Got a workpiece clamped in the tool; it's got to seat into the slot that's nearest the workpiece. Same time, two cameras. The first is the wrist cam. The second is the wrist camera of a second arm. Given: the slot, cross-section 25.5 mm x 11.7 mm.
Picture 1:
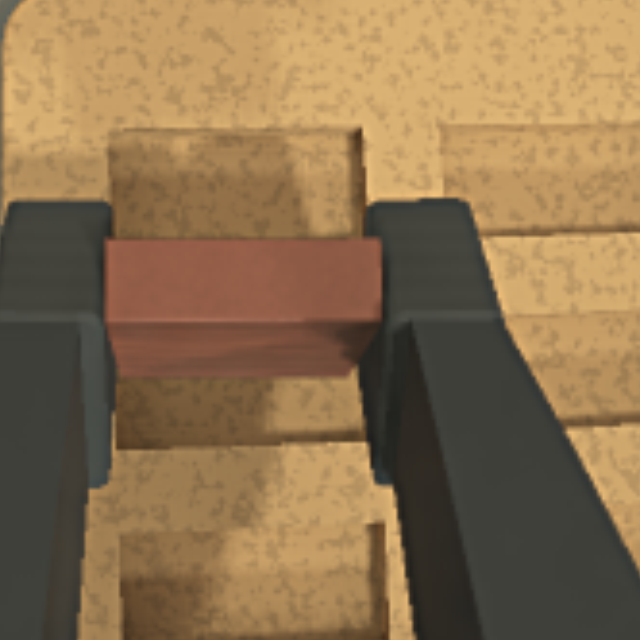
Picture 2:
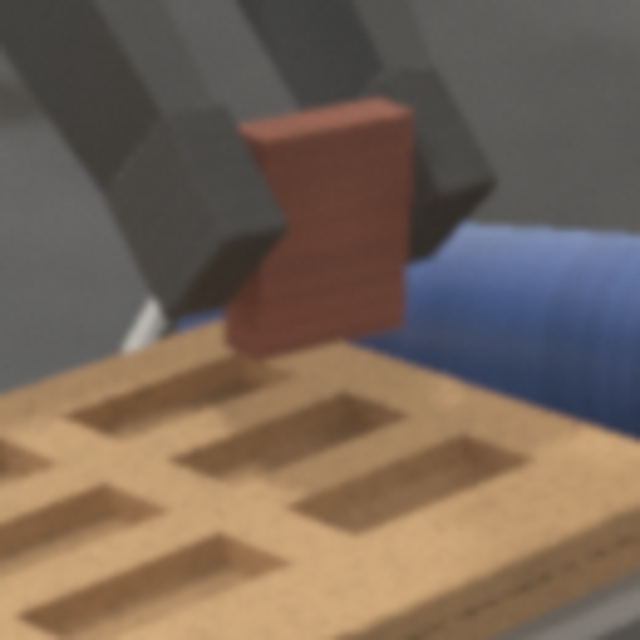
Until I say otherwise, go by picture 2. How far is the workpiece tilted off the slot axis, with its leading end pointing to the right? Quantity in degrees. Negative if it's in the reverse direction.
-6

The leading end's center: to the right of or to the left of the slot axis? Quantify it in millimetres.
Right, 3.4 mm

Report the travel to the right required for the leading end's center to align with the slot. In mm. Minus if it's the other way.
-3.4

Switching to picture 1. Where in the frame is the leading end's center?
(234, 345)

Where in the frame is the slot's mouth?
(247, 385)

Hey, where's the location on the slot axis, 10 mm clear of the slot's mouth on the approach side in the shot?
(260, 374)

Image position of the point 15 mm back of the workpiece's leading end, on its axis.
(240, 308)

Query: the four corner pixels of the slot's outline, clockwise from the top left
(112, 327), (374, 320), (381, 440), (115, 450)

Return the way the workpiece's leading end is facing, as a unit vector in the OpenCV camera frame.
[0.00, 0.33, 0.95]

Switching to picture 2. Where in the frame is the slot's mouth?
(291, 437)

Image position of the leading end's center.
(315, 336)

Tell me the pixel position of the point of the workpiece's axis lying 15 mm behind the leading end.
(319, 203)

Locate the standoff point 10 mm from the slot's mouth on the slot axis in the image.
(284, 351)

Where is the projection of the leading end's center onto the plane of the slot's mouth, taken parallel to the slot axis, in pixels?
(322, 436)

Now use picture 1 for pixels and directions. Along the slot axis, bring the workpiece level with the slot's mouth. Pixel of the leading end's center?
(221, 359)
